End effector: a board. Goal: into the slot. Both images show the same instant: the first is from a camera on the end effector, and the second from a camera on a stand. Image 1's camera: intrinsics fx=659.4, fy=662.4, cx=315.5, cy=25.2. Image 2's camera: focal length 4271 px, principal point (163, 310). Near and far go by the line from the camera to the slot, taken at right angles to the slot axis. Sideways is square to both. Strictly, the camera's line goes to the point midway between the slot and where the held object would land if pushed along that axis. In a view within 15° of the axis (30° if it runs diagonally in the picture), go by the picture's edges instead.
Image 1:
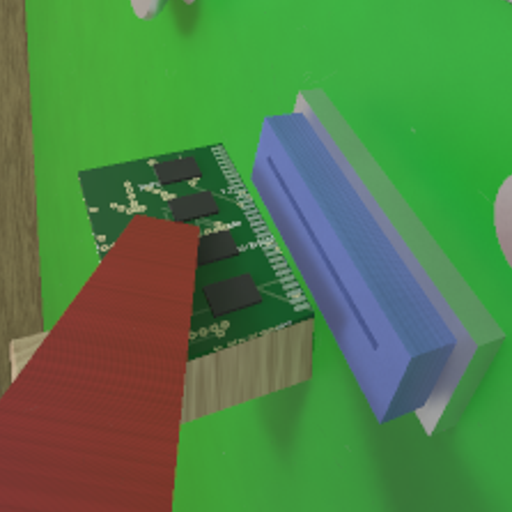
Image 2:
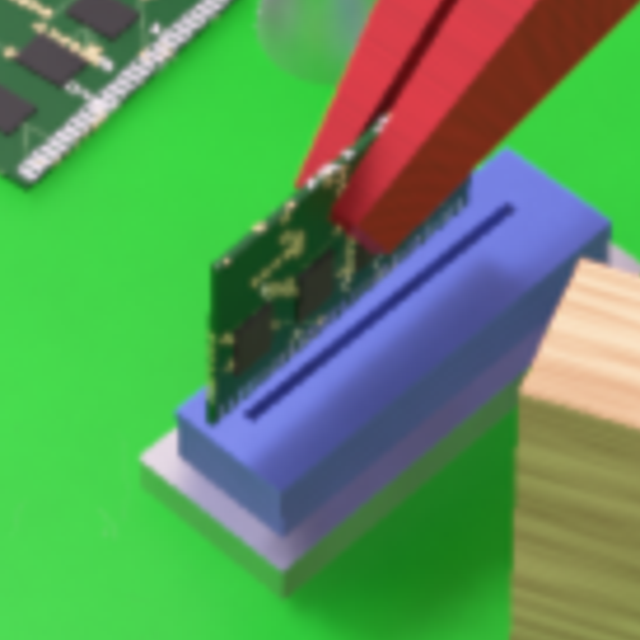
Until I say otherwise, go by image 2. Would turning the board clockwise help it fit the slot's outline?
Yes.

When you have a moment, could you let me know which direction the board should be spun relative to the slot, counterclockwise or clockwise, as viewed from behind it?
Clockwise

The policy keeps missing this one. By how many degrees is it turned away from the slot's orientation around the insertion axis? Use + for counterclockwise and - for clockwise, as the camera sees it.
3°

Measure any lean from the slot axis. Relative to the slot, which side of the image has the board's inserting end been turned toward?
Left

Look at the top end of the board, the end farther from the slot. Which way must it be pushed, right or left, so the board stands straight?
Left

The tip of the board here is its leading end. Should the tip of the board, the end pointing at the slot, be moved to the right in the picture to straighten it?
Yes

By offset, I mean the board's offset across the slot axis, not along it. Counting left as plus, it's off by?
6.8 mm

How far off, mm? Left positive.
6.8 mm

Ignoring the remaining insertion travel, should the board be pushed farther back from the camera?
Yes.

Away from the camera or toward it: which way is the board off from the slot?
toward

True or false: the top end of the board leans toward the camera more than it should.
True

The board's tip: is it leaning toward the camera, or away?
away

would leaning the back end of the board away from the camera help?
yes
